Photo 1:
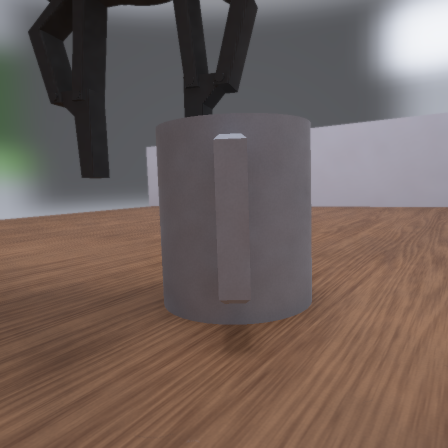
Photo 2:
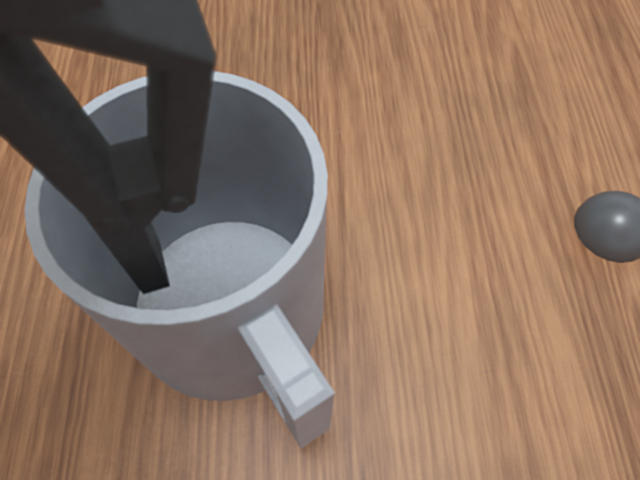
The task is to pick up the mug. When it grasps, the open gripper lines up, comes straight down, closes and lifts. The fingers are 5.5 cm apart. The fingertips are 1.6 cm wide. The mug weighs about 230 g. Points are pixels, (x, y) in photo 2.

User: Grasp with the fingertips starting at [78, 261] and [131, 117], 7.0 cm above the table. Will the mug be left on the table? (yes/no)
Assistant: yes
